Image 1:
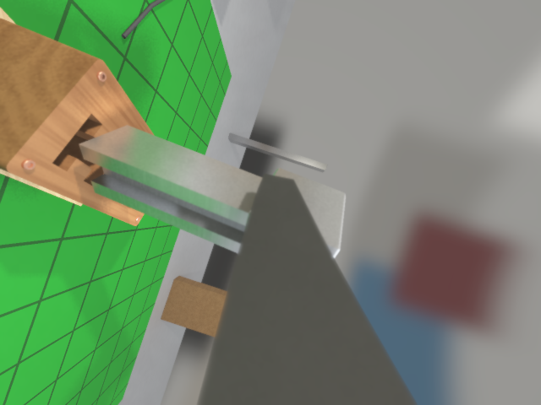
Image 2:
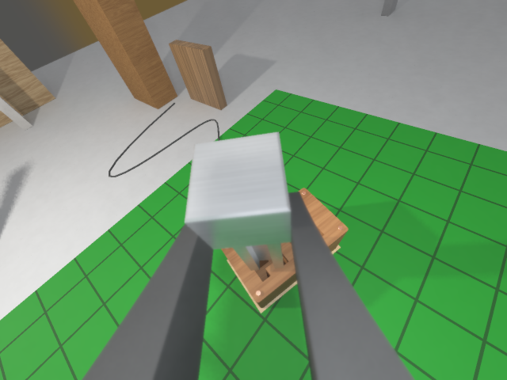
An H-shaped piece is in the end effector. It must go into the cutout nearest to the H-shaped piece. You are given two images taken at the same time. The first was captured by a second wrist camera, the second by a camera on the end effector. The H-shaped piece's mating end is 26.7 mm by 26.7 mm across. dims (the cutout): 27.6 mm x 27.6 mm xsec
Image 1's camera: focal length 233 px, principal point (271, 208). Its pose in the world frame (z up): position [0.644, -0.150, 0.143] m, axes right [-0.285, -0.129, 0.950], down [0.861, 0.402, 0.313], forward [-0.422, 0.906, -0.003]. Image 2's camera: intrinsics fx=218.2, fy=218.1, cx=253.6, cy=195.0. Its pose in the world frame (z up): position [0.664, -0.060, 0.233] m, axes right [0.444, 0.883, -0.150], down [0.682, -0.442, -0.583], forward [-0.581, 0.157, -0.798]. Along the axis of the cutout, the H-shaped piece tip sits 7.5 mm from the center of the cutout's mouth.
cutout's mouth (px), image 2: (266, 258)
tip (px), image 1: (110, 158)
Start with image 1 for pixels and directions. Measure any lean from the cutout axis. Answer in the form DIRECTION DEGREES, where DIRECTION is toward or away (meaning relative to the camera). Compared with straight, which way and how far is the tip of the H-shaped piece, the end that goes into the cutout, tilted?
away 3
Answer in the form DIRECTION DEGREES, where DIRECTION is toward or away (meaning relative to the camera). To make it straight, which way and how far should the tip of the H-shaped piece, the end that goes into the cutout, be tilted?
toward 3
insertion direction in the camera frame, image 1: [-0.92, -0.39, 0.03]
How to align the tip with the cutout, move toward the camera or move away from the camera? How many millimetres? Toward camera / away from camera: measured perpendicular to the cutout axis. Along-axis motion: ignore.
toward, 2 mm
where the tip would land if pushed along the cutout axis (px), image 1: (97, 152)
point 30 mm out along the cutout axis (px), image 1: (147, 176)
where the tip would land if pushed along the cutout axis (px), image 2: (266, 255)
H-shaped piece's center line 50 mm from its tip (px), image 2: (258, 231)
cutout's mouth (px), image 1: (92, 153)
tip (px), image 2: (266, 252)
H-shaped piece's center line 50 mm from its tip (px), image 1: (199, 194)
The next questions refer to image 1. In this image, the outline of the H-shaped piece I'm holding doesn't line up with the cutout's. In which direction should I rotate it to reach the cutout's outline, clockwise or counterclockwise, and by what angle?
Counterclockwise, 33°.
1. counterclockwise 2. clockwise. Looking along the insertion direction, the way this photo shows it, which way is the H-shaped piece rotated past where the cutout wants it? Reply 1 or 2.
2
